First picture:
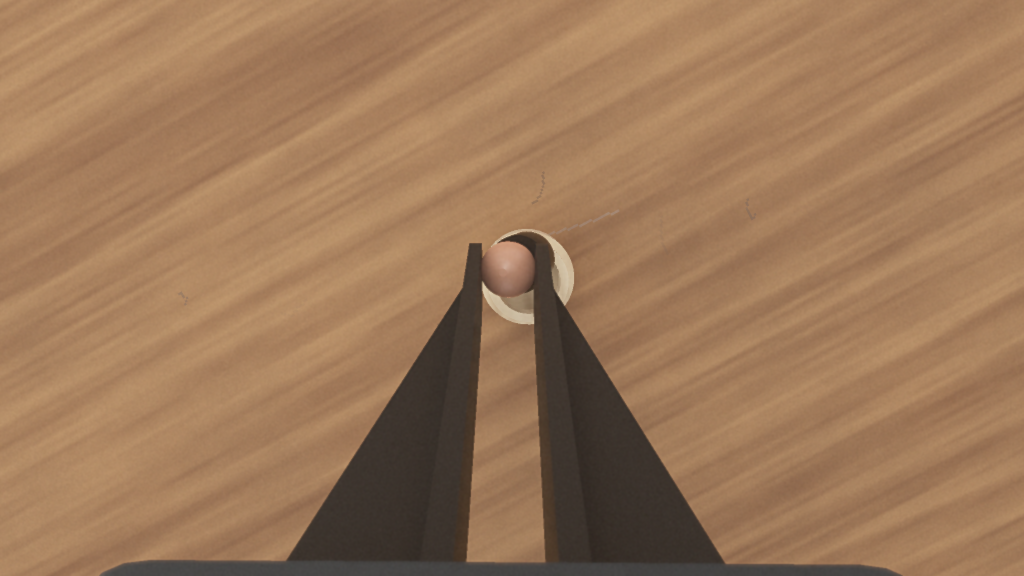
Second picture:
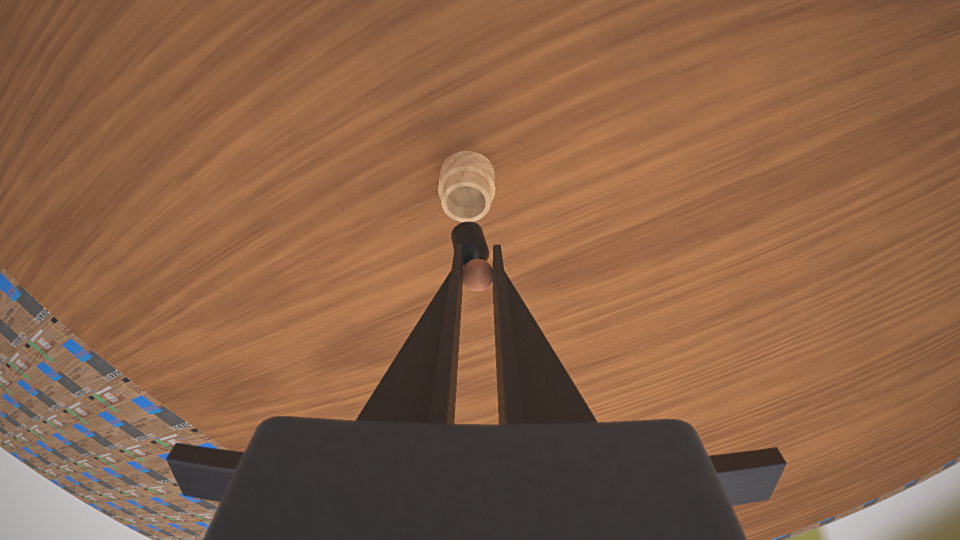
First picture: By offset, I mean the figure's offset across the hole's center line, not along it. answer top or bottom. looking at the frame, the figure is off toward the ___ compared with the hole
top

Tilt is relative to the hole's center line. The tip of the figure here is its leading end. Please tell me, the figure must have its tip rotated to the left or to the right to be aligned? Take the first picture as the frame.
To the left.
